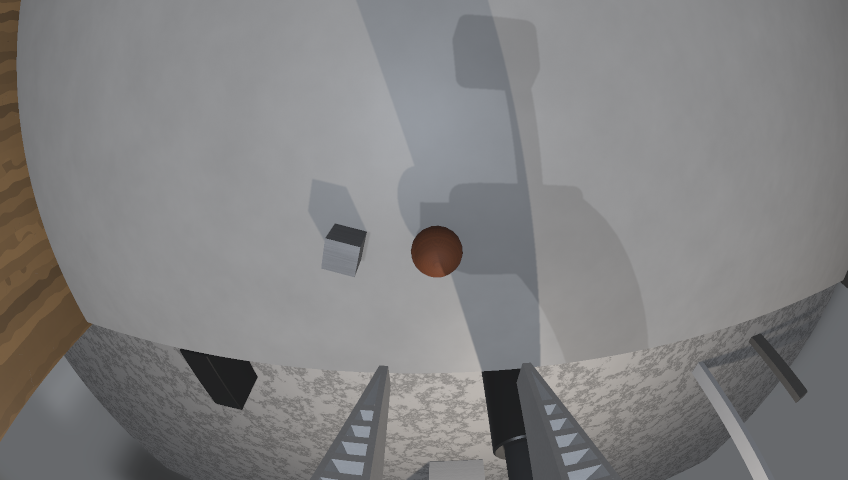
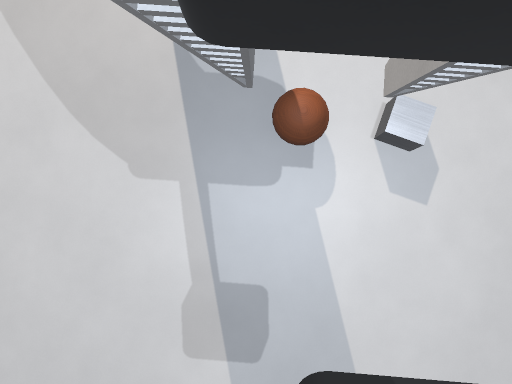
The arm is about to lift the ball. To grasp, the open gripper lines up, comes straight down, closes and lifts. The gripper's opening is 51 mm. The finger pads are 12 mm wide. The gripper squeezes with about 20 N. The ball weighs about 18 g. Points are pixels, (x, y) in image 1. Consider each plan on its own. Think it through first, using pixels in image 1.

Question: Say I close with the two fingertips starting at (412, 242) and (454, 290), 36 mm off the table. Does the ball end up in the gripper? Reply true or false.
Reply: Way in: clear.
The fingers overlap it by 3 mm from their tips.
They meet a corner or a slope.
That's too steep for friction to hold.
Answer: false

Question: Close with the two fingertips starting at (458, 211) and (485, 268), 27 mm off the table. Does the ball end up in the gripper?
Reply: Way in: clear.
Between the pads: nothing. They close 5 mm to the side of it.
Answer: No

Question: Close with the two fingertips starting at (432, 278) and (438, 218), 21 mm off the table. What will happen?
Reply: Way in: clear.
The fingers overlap it by 17 mm from their tips.
Width at the pads: 38 mm
Once gripped, the pads press on it about 10° from head-on.
Weight: about 18 g
Center of mass: (436, 251), 1 mm horizontally from the middle of where it's gripped
The pads can hold that.
Answer: It's held firmly, and lifts cleanly.

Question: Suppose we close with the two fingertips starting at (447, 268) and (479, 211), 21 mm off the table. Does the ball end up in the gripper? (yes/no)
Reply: Way in: a finger hits the ball at (440, 275).
Answer: no
